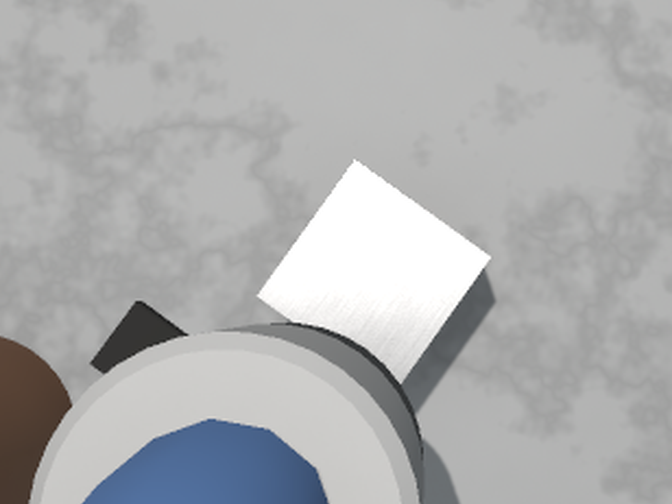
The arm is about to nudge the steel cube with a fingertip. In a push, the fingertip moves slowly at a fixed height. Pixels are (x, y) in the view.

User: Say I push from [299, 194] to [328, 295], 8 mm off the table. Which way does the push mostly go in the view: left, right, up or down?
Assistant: down

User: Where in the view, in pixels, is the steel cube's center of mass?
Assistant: [378, 277]

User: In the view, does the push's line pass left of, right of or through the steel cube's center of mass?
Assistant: Left of it

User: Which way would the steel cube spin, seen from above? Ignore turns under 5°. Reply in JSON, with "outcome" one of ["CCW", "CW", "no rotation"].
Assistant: {"outcome": "CCW"}
